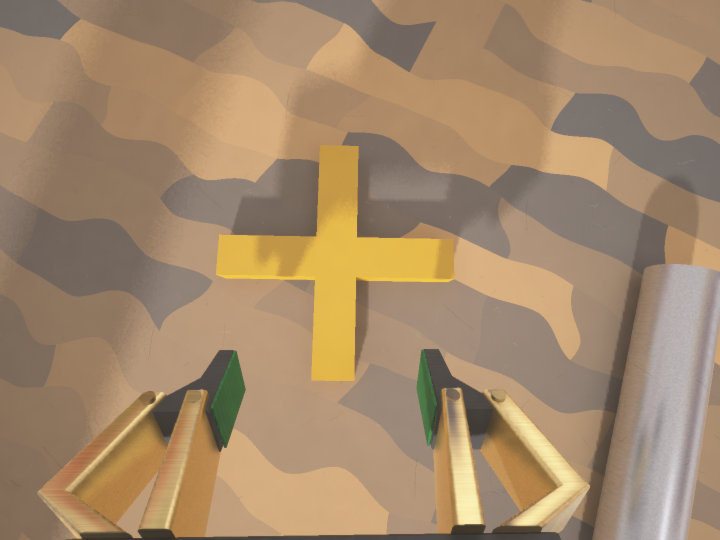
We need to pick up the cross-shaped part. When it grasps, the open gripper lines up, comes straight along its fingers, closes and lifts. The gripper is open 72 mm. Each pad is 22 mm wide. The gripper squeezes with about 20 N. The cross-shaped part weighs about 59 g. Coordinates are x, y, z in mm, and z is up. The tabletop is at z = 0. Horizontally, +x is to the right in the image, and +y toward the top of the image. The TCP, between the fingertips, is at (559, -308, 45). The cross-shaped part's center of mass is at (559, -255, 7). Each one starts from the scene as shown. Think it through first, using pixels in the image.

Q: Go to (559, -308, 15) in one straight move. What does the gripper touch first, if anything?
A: Path of the gripper's tip: (330, 369) to (334, 362)
Height above the table: 45 mm to 15 mm
Nothing is in the way.
Answer: Nothing

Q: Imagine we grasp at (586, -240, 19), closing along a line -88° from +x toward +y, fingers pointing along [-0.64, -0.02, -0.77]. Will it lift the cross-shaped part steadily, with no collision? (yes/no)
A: Open fingertips: (384, 161) and (391, 296)
Their height above the table: 19 mm
Way in: clear.
The fingers overlap it by 3 mm from their tips.
Width at the pads: 21 mm
Once gripped, the pads press on it about 10° from head-on.
Weight: about 59 g
Center of mass: (336, 259)
The pads can hold that.
Answer: yes

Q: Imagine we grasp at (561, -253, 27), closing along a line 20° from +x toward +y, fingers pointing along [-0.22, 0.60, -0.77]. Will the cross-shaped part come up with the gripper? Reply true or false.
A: Open fingertips: (266, 271) and (406, 222)
Their height above the table: 27 mm
Way in: clear.
Between the pads: nothing. They close 8 mm short of it.
Answer: false

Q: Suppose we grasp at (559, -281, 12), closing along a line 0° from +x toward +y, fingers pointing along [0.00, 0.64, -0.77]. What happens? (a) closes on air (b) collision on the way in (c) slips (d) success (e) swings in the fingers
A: Open fingertips: (265, 306) and (405, 306)
Their height above the table: 12 mm
Way in: clear.
The fingers overlap it by 11 mm from their tips.
Width at the pads: 20 mm
Once gripped, the pads press on it head-on.
Weight: about 59 g
Center of mass: (336, 259)
The pads can hold that.
Answer: d

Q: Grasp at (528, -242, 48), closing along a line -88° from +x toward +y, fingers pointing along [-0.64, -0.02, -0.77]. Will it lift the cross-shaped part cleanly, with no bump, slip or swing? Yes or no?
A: Open fingertips: (260, 132) and (258, 293)
Their height above the table: 48 mm
Way in: clear.
Between the pads: nothing. They close 35 mm short of it.
Answer: No

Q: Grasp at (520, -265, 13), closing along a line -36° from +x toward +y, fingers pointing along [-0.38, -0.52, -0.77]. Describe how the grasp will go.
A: Open fingertips: (205, 234) and (315, 316)
Their height above the table: 13 mm
Way in: a finger hits the cross-shaped part at (342, 301).
Answer: A finger hits the cross-shaped part on the way in.
